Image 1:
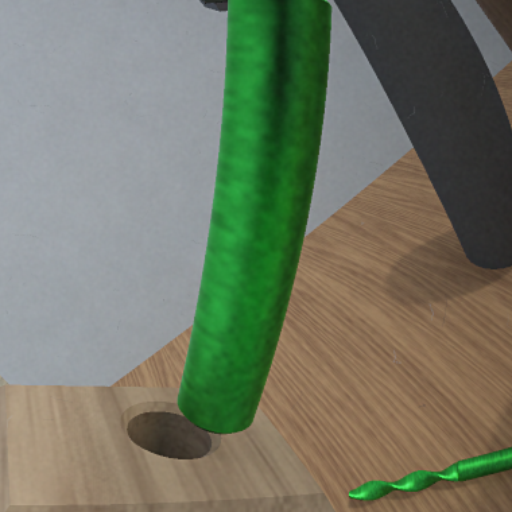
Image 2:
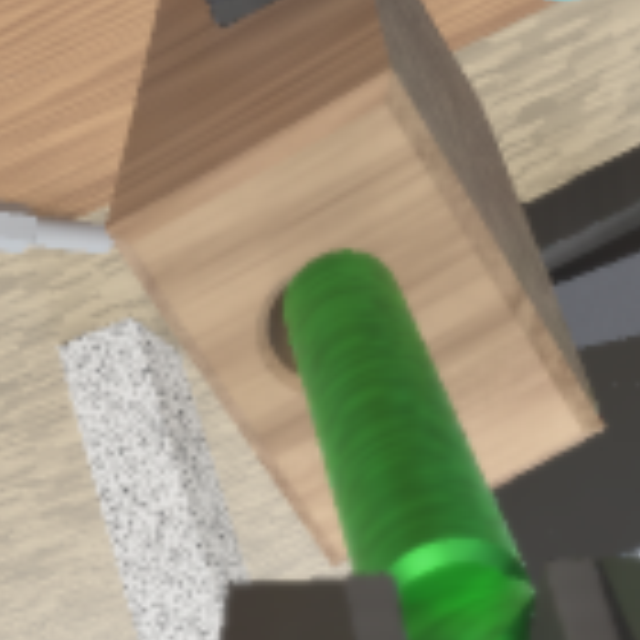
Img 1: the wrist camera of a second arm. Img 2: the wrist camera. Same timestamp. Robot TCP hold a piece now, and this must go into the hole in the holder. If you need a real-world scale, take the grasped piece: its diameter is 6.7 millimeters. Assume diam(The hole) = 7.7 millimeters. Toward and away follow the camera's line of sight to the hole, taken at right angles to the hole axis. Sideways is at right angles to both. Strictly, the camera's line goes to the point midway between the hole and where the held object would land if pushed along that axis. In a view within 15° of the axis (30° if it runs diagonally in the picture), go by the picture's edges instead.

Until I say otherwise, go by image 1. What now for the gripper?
Swing the piece's rear end 6° away from the camera, pivoting on its leading end. Move the piece 3.3 mm left. Then guide it straight in.
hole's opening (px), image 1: [171, 427]
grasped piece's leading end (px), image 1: [213, 413]
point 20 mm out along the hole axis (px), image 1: [212, 190]
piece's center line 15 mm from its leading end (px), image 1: [255, 236]
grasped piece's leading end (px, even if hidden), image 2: [340, 299]
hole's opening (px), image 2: [333, 331]
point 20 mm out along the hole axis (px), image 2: [346, 511]
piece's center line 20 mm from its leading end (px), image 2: [401, 471]
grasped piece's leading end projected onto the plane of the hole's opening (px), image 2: [338, 280]
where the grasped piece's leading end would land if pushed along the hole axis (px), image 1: [206, 440]
